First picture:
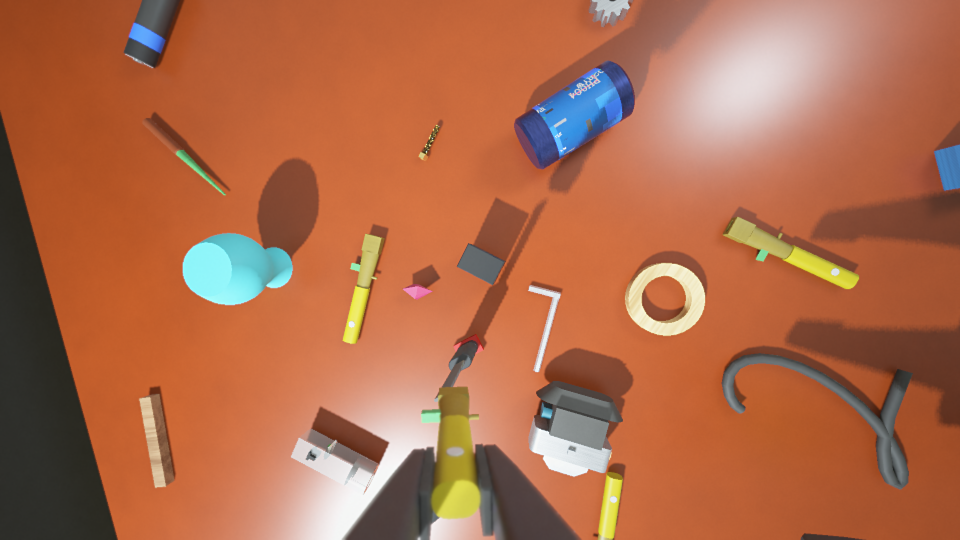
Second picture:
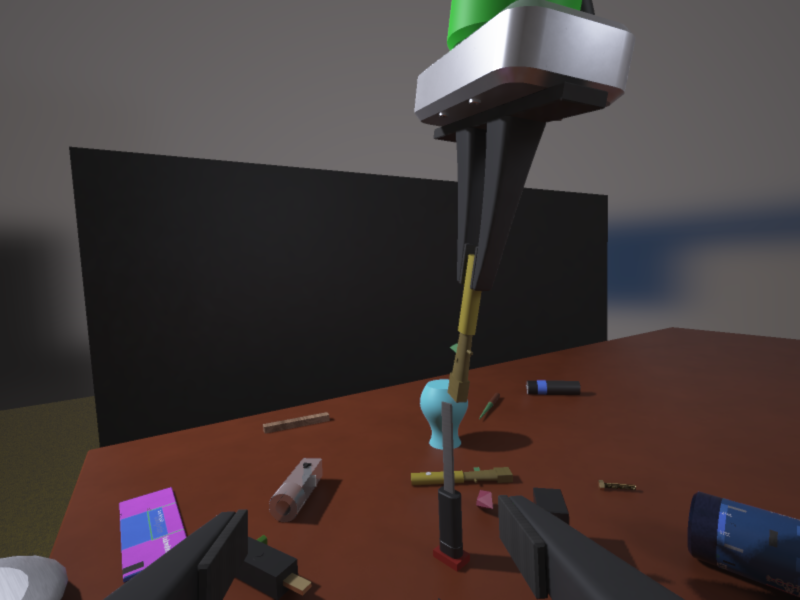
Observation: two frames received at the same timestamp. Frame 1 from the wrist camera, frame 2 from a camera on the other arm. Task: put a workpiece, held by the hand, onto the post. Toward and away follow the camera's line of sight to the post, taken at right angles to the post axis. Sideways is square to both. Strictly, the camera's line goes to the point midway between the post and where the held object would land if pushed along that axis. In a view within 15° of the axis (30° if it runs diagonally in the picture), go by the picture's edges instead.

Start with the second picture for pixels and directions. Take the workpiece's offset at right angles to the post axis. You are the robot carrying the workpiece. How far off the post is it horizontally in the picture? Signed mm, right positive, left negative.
+5.9 mm
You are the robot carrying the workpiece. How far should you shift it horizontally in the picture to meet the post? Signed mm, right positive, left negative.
-5.9 mm
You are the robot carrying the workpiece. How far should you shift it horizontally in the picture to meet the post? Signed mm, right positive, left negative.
-5.9 mm
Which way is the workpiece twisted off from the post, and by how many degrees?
Clockwise, 27°
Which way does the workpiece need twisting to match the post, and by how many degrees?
Counterclockwise, 27°
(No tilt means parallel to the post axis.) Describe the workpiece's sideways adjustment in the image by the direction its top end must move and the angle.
Left, 9°
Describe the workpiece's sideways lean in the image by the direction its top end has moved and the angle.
Right, 9°
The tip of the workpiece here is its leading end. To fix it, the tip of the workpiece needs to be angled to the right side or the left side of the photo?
It needs to be angled to the right side.
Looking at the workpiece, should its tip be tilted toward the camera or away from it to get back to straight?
toward
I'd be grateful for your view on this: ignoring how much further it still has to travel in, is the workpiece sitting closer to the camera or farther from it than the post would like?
closer
